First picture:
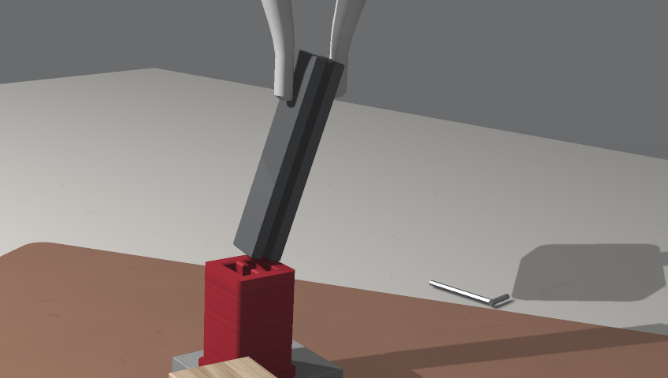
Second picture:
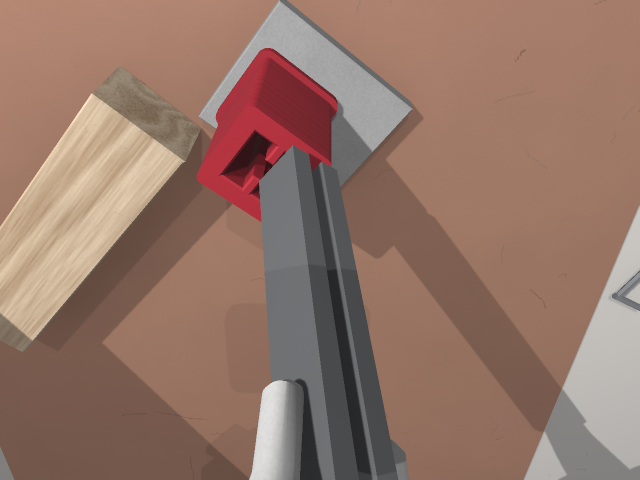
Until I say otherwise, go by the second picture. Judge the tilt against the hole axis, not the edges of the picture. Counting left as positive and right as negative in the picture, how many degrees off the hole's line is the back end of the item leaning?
-10°
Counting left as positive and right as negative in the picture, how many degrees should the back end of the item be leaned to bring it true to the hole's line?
10°
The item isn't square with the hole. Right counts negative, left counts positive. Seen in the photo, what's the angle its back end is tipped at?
-10°
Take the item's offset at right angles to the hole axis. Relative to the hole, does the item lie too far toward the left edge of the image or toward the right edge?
It lies too far toward the right edge.
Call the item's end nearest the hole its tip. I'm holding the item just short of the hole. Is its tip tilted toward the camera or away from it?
Toward the camera.
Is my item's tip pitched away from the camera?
No.
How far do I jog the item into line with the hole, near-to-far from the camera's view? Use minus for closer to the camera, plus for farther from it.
+2.4 mm
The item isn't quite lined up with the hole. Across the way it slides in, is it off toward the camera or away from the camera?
toward
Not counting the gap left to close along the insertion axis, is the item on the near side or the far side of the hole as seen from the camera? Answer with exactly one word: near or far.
near
